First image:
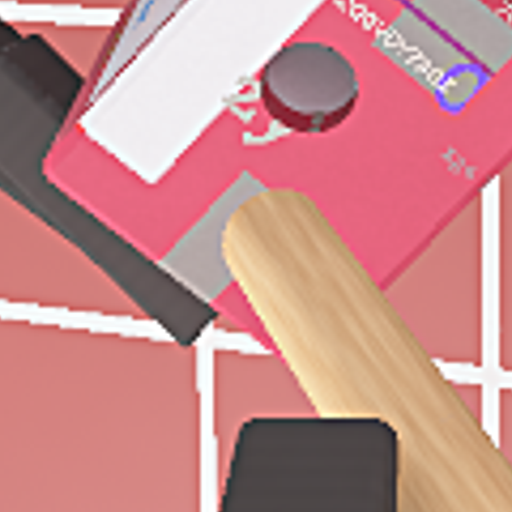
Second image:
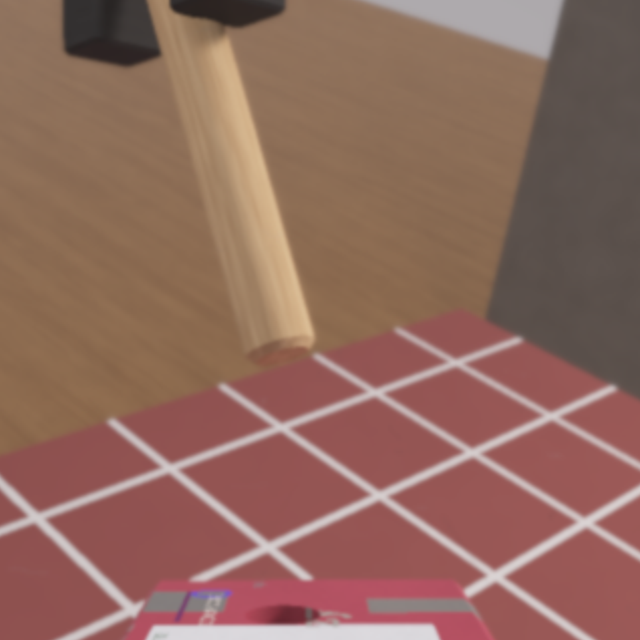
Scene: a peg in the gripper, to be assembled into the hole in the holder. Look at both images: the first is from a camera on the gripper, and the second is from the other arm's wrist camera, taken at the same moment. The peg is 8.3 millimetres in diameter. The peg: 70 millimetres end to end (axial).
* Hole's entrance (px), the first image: [308, 87]
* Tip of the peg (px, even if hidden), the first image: [271, 233]
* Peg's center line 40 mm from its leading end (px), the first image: [436, 475]
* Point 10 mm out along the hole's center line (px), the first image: [298, 130]
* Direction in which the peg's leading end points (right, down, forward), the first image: [-0.36, -0.25, 0.90]
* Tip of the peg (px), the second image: [282, 356]
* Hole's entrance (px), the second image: [282, 614]
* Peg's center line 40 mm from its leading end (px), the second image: [196, 51]
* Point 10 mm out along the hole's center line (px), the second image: [282, 531]
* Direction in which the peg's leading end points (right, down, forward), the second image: [0.27, 0.95, -0.17]
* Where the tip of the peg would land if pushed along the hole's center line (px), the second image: [283, 614]
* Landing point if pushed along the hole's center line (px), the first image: [308, 88]
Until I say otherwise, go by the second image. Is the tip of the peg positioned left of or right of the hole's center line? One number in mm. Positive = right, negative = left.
0.1
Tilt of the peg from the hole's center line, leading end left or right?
Right
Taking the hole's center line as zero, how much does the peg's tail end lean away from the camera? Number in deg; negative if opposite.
16
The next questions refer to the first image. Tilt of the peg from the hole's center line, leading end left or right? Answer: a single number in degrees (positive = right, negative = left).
-20
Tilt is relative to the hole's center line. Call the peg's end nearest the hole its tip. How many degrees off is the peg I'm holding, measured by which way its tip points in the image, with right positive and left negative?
-20°
